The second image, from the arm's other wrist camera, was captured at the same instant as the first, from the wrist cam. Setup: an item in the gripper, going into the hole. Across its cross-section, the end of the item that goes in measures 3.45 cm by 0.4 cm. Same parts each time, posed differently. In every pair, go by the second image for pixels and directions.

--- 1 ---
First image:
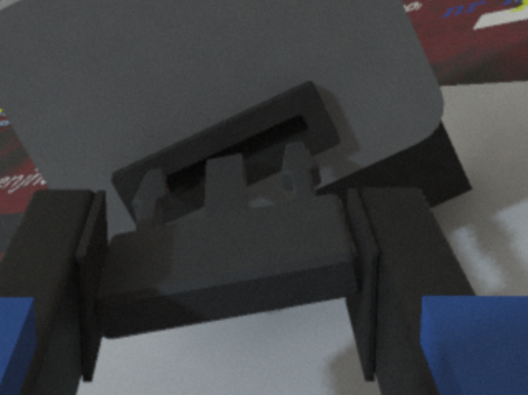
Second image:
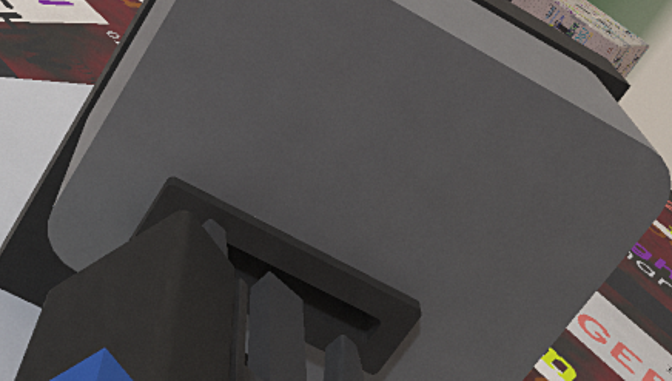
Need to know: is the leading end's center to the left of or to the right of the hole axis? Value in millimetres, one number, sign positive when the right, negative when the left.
0.0

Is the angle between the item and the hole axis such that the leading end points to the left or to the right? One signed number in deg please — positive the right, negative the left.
0

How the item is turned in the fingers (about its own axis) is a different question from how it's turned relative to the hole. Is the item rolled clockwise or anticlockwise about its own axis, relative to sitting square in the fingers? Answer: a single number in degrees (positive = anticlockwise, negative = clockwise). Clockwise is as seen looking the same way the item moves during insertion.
+11

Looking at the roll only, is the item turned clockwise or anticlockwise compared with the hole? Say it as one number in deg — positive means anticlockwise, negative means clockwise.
-14

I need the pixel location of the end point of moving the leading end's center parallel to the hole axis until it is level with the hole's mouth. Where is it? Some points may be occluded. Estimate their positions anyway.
x=276, y=283

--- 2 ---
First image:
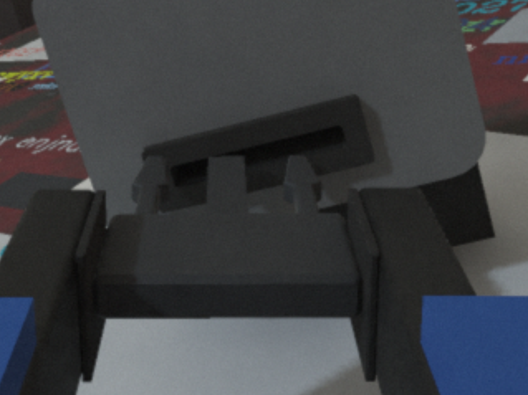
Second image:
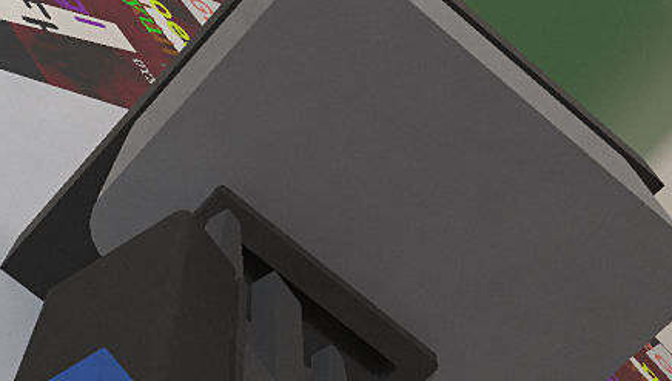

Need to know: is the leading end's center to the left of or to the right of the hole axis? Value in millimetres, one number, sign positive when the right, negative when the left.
-4.0

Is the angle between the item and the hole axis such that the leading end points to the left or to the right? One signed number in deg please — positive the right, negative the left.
-2

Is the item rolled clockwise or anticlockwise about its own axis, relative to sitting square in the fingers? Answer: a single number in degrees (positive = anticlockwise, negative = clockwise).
0

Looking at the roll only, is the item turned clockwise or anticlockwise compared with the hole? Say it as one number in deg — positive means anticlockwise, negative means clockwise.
-16

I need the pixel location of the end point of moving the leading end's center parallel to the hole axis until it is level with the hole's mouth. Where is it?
x=277, y=282
